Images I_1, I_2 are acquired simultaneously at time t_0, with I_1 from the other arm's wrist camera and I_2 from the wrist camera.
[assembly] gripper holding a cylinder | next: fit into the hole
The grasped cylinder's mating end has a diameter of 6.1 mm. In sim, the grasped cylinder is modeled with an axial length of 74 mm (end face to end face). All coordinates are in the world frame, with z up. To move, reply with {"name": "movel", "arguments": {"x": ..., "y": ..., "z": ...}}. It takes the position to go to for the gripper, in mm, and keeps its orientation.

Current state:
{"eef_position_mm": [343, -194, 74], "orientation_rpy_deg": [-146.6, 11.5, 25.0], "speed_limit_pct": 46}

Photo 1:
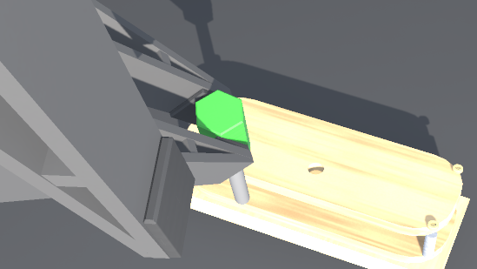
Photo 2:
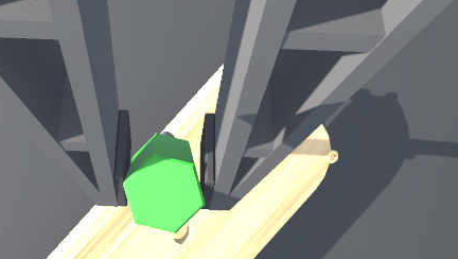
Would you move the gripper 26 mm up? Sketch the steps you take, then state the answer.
Now at [343, -194, 74]
Move by [0, 0, 26]
x: 343 + 0 = 343
y: -194 + 0 = -194
z: 74 + 26 = 100
Answer: {"name": "movel", "arguments": {"x": 343, "y": -194, "z": 100}}
